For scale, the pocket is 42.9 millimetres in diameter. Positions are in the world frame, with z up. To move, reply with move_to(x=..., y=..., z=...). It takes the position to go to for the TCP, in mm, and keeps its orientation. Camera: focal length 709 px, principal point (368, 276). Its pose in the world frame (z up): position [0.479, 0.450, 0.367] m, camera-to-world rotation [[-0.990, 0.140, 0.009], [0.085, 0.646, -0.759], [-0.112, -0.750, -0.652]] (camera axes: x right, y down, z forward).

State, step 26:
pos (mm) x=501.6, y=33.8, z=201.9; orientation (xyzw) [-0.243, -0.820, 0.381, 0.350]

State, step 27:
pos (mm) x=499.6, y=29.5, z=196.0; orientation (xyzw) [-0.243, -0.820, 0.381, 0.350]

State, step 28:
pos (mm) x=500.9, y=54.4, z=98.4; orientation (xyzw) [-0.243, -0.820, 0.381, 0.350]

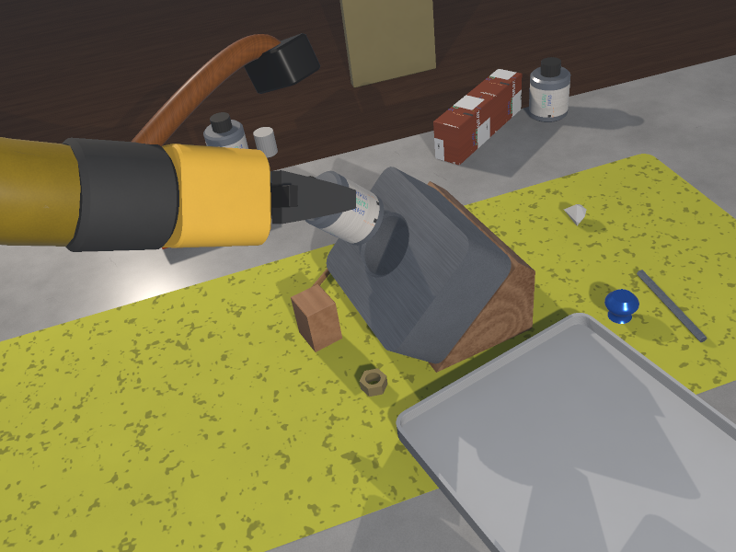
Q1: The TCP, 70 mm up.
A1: move_to(x=500.9, y=54.4, z=168.4)
